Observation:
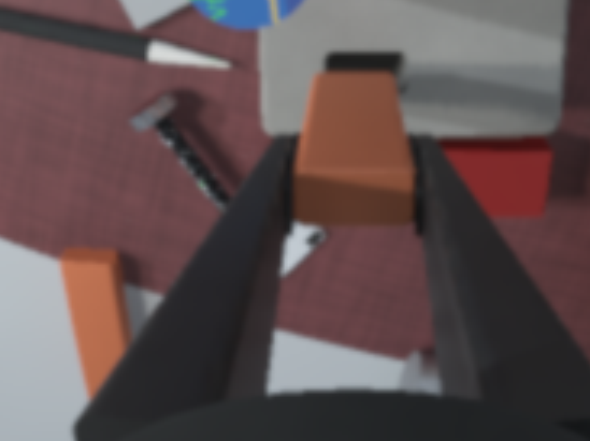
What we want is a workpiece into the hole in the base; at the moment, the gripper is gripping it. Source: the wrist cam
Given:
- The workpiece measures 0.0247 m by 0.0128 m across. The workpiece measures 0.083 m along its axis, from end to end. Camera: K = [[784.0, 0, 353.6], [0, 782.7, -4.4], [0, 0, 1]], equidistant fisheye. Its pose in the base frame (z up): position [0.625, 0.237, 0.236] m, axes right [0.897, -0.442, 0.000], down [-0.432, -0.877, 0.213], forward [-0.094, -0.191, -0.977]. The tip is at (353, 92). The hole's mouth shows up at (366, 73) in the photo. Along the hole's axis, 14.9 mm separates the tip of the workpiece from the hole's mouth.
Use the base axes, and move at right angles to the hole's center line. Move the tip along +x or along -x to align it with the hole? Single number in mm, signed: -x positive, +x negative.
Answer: -4

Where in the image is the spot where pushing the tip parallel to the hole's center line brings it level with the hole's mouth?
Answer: (353, 77)

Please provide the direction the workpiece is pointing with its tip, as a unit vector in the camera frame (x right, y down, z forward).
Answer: [0.00, -0.14, 0.99]

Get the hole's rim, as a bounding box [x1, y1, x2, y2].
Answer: [323, 50, 408, 95]

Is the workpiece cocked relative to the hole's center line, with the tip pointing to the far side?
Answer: Yes

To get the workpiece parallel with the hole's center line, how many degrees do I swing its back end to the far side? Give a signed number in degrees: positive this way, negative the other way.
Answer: +4

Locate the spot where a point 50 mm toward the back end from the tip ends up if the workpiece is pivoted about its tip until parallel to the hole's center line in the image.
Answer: (353, 160)

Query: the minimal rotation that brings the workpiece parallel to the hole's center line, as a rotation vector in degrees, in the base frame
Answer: [4, -2, 0]

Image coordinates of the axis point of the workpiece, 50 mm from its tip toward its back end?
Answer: (353, 146)

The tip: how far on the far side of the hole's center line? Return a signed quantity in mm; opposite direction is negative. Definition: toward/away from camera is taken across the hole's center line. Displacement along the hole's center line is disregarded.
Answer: +1

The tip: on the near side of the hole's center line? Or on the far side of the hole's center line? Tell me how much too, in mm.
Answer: Far side, 1 mm

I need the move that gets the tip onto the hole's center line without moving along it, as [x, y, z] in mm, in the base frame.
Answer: [4.2, -0.6, 0.0]

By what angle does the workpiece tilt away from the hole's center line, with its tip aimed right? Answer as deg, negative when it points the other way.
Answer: 0

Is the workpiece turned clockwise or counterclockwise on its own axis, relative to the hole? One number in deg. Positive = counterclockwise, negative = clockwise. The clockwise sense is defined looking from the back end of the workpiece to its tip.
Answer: 0

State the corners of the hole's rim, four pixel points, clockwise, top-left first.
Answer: (323, 50), (408, 50), (407, 95), (324, 95)
